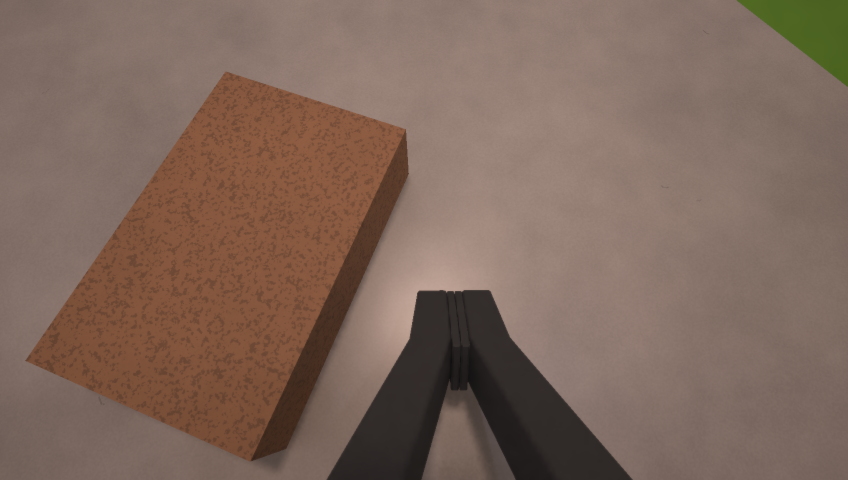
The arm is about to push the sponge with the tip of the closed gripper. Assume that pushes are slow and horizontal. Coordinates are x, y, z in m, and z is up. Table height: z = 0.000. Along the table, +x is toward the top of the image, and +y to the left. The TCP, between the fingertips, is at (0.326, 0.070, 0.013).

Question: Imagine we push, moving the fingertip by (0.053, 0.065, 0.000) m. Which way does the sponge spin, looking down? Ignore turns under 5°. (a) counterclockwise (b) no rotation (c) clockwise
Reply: a

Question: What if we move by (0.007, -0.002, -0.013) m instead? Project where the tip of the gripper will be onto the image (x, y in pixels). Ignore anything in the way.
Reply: (456, 297)
